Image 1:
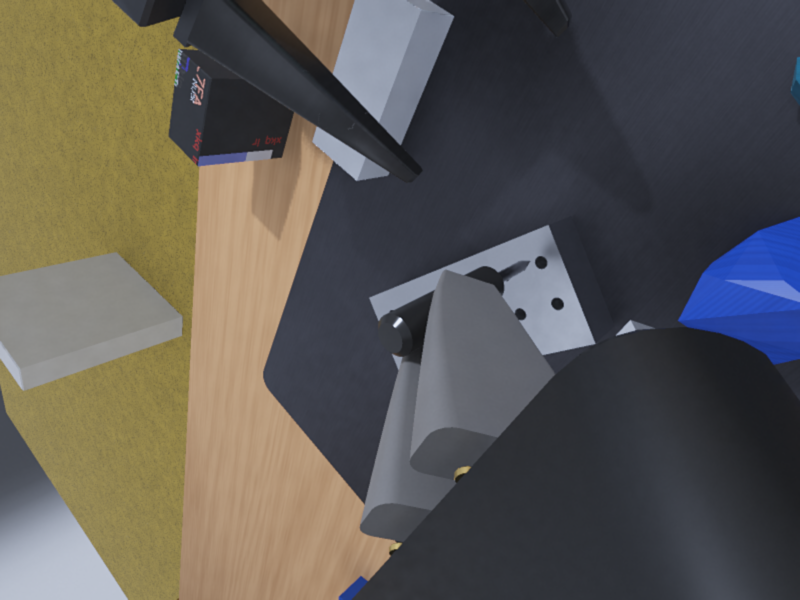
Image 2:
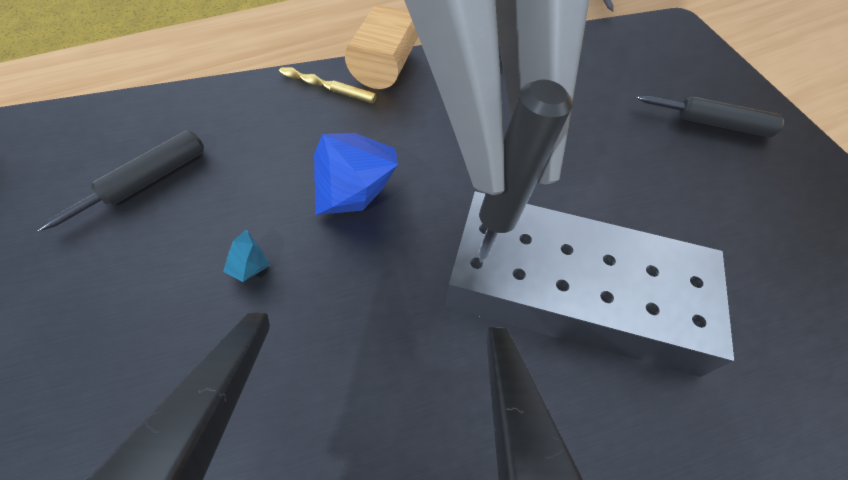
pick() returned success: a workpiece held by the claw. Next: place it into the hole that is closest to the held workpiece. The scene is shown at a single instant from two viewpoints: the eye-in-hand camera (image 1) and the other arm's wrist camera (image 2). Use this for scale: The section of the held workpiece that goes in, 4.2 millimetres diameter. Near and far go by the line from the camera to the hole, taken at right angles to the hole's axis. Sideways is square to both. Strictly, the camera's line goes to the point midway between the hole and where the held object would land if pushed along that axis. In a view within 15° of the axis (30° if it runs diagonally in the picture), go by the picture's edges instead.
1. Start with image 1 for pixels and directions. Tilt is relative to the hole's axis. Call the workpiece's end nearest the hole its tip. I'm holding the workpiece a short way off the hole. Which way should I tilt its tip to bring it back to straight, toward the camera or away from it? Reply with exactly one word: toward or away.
away
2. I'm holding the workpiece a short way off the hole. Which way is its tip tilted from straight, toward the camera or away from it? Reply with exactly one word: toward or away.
toward
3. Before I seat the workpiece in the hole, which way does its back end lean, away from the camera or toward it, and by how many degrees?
Away from the camera, by 3 degrees.
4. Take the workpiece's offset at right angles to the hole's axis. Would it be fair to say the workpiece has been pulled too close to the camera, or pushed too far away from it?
pushed
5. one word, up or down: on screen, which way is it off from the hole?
up
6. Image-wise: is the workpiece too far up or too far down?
Too far up
